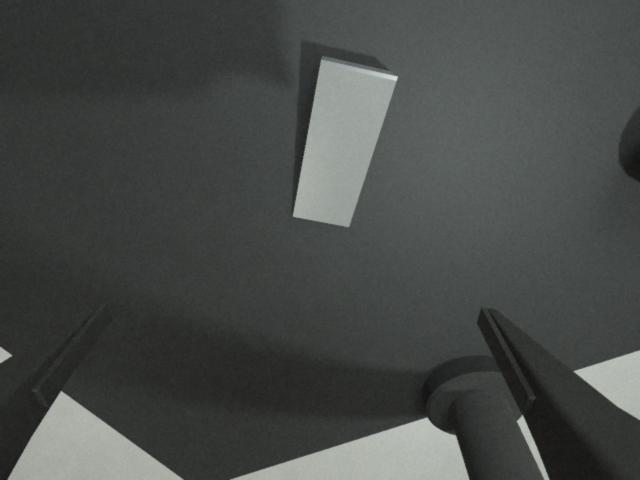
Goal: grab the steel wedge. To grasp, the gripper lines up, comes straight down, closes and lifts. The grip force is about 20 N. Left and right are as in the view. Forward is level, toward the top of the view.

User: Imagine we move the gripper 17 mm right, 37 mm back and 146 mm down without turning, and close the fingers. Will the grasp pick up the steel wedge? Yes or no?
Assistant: No

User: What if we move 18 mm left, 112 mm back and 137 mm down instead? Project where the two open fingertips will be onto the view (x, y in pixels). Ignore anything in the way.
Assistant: (221, 303) and (358, 305)

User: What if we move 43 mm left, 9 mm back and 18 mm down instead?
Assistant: (18, 295) and (323, 298)

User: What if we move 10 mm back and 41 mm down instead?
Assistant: (170, 261) and (436, 263)

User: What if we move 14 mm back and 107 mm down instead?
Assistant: (216, 201) and (405, 201)

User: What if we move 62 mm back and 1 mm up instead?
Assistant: (156, 442) and (442, 448)

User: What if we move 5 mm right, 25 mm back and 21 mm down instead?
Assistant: (173, 326) and (458, 329)
